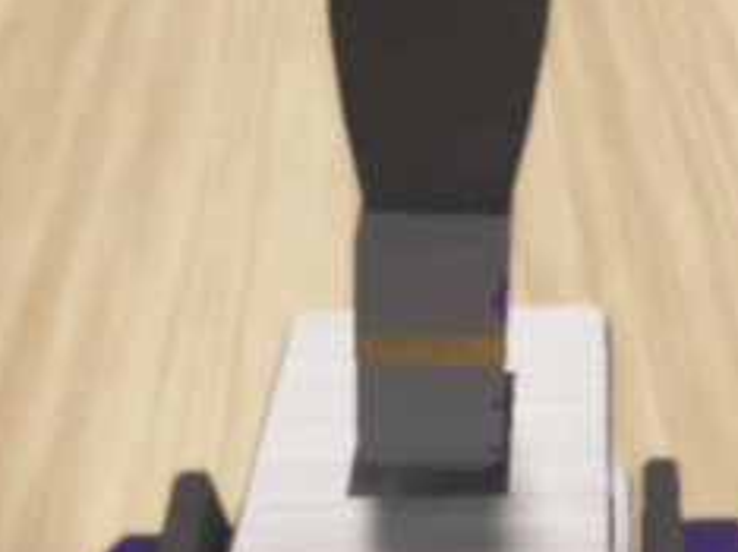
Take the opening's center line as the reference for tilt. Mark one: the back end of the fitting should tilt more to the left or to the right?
left

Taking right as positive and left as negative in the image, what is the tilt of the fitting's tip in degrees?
-4°

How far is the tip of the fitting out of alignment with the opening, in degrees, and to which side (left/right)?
4 degrees, left
